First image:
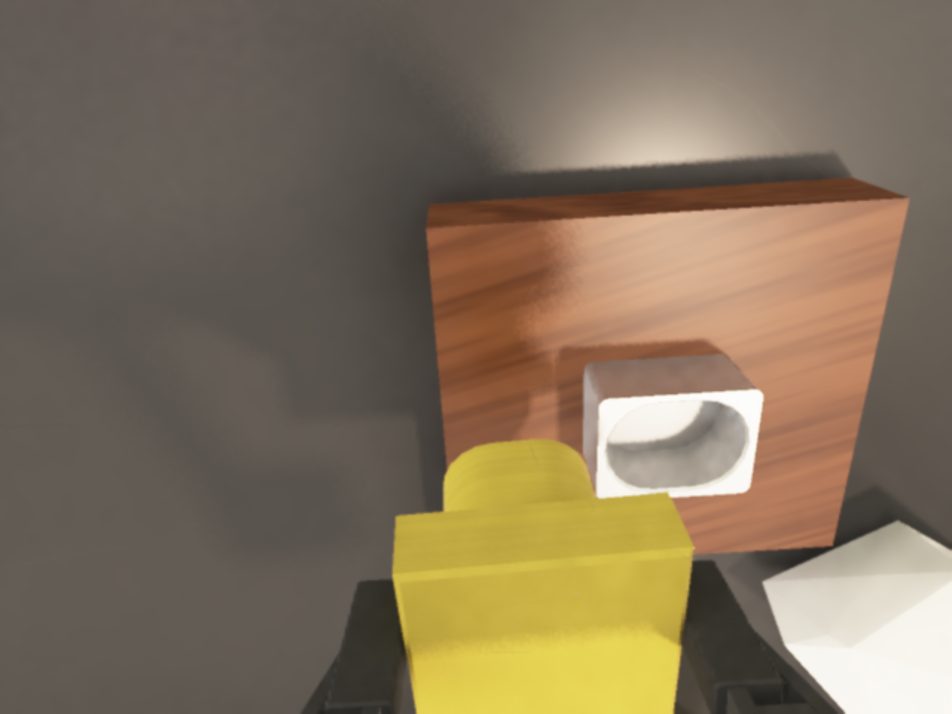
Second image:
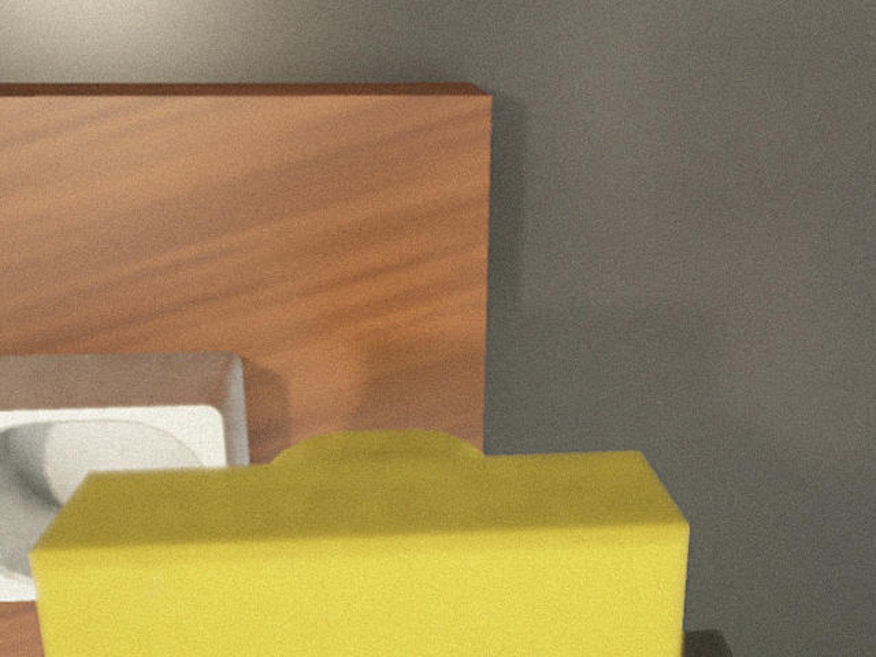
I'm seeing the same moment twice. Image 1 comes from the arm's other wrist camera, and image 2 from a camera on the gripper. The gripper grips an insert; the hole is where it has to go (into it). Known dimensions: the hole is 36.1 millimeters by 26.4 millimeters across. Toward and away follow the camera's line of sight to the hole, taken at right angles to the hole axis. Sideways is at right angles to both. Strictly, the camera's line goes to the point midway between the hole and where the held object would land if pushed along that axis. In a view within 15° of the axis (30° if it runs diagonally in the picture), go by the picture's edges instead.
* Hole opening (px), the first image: [677, 447]
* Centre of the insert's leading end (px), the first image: [515, 483]
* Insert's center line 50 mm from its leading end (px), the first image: [546, 661]
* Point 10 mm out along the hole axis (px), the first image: [689, 470]
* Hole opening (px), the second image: [86, 507]
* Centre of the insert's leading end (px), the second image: [380, 517]
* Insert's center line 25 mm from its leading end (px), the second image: [378, 627]
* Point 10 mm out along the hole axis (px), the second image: [63, 547]
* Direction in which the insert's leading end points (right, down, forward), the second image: [-0.06, -0.28, 0.96]
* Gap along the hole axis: 0.0086 m
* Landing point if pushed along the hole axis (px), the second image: [379, 485]
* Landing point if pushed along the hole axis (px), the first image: [513, 463]
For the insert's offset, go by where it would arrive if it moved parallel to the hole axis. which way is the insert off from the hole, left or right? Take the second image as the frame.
right
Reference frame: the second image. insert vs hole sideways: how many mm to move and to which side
39.9 mm, left
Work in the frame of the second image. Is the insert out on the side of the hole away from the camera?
No
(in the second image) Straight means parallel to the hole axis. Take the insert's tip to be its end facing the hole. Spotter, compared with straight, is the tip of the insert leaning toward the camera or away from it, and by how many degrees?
Away from the camera, 3.2°
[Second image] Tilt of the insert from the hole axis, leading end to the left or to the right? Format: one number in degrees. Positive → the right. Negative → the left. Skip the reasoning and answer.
+2.4
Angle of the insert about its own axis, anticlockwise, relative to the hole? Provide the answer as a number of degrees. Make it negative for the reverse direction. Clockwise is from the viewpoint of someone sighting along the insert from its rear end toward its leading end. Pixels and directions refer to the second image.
+0.8
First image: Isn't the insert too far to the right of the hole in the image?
No
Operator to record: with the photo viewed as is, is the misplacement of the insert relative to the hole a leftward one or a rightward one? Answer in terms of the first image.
Leftward
